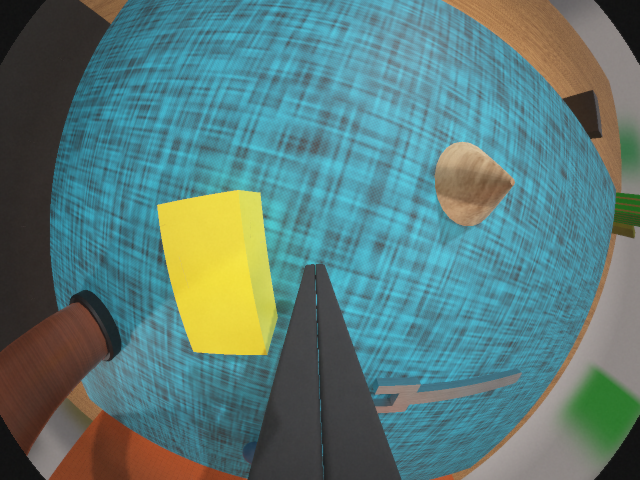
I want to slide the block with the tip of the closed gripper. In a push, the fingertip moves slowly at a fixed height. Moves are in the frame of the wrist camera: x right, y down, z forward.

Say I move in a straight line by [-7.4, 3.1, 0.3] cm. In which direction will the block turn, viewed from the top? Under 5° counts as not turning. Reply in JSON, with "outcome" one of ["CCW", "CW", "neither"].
{"outcome": "CW"}

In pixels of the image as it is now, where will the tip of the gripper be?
[201, 313]
